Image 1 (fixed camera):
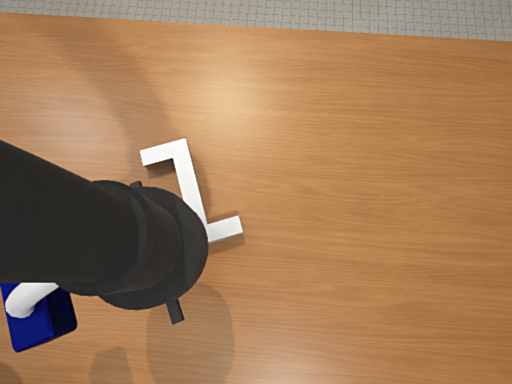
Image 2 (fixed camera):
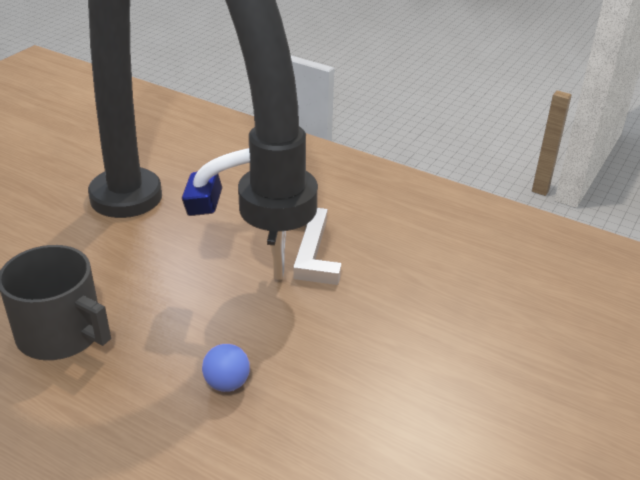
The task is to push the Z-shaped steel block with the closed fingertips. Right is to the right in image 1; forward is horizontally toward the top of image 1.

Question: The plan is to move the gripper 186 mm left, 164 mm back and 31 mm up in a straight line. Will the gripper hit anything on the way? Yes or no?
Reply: Yes
